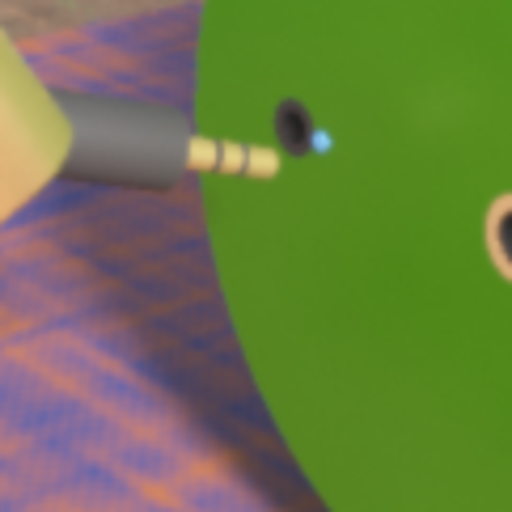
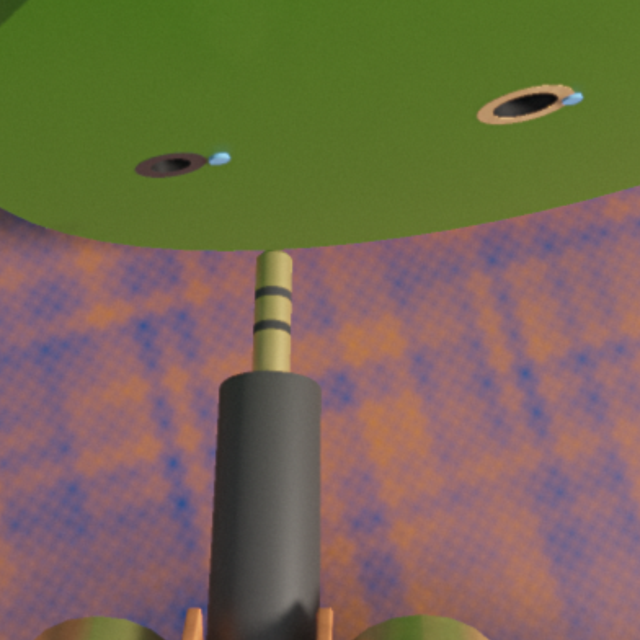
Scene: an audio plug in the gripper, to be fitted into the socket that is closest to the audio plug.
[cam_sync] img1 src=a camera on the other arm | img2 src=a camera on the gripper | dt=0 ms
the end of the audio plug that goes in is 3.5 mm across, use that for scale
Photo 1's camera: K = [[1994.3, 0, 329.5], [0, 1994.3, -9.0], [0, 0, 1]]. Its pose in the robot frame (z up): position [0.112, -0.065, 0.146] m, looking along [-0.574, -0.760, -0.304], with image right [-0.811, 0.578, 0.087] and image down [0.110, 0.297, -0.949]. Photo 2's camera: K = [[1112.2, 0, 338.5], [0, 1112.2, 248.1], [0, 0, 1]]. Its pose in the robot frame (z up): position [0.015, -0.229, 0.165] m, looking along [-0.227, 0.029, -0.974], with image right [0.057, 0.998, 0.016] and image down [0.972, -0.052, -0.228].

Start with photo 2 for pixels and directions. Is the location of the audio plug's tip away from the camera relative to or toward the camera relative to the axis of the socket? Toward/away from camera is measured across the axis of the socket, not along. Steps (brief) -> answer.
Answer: Photo 2: tip at (274, 255), socket at (170, 165)
Photo 1: tip at (271, 164), socket at (294, 127)
Let g be the gap along the axis, d the offset away from photo 2's camera, and s the offset to the right in photo 2
s ≈ 8.6 mm
In photo 2 it looks 10.1 mm out along the axis: 0.95 g + 0.32 d - 0.01 s = 10.1
In photo 1 it looks 3.4 mm across the axis (down is positive): 0.86 d + 0.52 s = 3.4
Solving: g = 11.1 mm, d = -1.2 mm
So: Toward
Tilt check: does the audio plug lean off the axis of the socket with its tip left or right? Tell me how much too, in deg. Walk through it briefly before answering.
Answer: Tip at (274, 255)
30 mm back along its center line: (265, 567)
If it were straight, that would be at (329, 570)
The difference has a component of 63.9 px left
At about 11.41 px/mm, that's 63.9 / 11.41 = 5.6 mm
Its back end leans asin(5.6 / 30) = 11° that way, so its tip points right
So: Right, 11°
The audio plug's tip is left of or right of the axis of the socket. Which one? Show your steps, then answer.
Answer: Tip at (274, 255), socket at (170, 165)
Gap along the axis ≈ 11.2 mm
Pushed straight in, it lands at (255, 148)
Its miss has a component of 86.2 px right
Scale that way ≈ 10.06 px/mm
Offset = 86.2 / 10.06 = 8.6 mm
So: Right
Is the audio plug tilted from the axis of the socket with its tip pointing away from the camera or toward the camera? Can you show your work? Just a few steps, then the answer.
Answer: If it were straight, the audio plug would be seen about 77° from end-on
It's seen about 61° from end-on
Its back end leans 77 - 61 = 16° toward the camera, so its tip points away from the camera
So: Away
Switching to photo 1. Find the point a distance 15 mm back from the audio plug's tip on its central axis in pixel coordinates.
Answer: (159, 148)
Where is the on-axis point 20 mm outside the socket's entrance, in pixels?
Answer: (161, 161)
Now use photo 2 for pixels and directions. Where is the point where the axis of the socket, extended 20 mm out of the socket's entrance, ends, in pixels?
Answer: (201, 361)
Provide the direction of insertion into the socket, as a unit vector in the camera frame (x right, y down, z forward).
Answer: [-0.18, -0.96, 0.22]
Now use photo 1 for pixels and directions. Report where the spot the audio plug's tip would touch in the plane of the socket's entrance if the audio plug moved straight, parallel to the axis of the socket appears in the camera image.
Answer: (344, 145)
